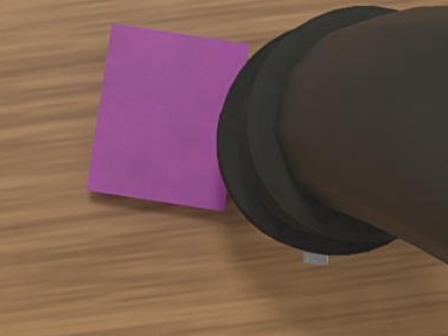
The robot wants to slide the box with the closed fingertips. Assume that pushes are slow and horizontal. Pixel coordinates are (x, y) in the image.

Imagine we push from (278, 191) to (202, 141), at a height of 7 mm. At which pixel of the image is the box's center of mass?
(168, 119)

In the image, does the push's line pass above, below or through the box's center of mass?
Through it

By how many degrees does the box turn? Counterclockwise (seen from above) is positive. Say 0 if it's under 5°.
0
